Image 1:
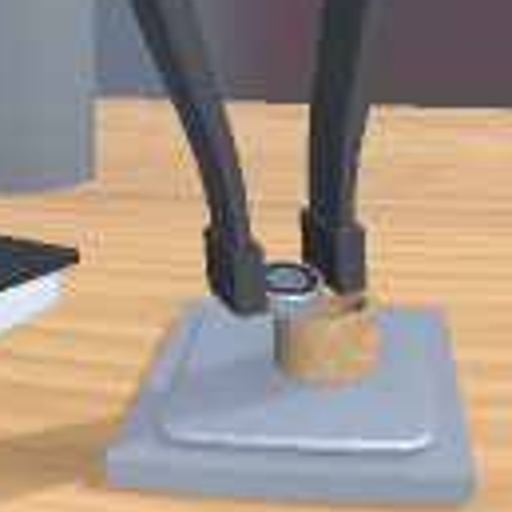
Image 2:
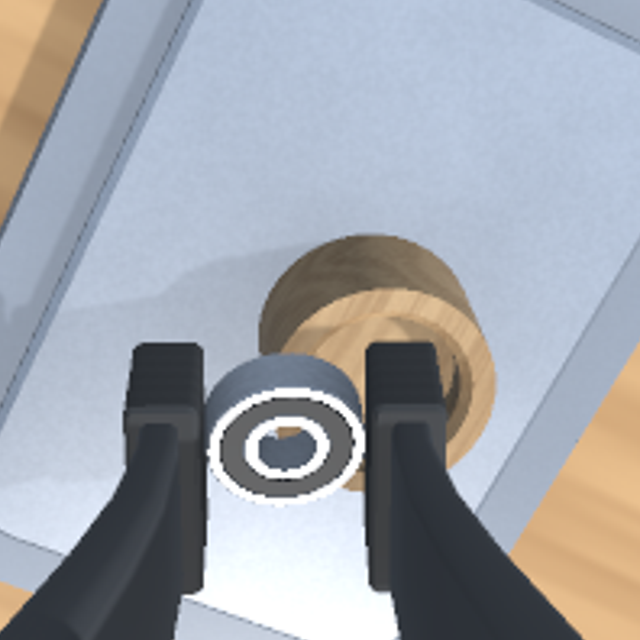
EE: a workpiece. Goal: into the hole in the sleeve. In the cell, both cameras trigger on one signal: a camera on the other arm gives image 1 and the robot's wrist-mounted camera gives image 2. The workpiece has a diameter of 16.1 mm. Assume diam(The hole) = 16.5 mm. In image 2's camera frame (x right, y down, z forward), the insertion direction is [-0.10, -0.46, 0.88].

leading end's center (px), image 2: [282, 414]
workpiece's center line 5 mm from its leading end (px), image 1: [287, 278]
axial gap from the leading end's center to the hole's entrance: 2.4 mm
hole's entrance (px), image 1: [327, 301]
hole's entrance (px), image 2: [383, 393]
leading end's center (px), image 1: [284, 298]
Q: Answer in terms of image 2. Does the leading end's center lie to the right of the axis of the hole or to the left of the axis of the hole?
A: left
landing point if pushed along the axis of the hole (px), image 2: [280, 403]
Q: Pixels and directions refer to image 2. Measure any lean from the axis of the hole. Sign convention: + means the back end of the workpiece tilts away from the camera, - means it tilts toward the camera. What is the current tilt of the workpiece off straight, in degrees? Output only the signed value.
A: +12.5
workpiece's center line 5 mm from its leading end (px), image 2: [286, 447]
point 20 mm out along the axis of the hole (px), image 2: [412, 491]
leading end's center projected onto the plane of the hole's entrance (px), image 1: [284, 308]
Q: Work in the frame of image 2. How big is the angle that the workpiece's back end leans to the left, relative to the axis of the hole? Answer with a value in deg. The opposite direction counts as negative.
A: 3.2
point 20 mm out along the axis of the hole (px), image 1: [330, 215]
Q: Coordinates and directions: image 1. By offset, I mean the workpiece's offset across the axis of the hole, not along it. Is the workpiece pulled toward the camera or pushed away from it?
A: pulled
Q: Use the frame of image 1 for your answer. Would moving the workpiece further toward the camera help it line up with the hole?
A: No
